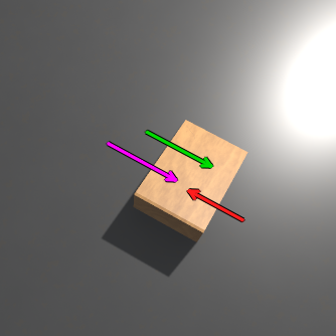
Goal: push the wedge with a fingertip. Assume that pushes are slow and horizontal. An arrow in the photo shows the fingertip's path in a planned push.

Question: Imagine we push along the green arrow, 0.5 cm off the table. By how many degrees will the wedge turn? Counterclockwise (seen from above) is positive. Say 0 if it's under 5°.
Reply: -46

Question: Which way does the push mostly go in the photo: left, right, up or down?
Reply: right

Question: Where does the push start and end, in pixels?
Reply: From [146, 132] to [210, 166]
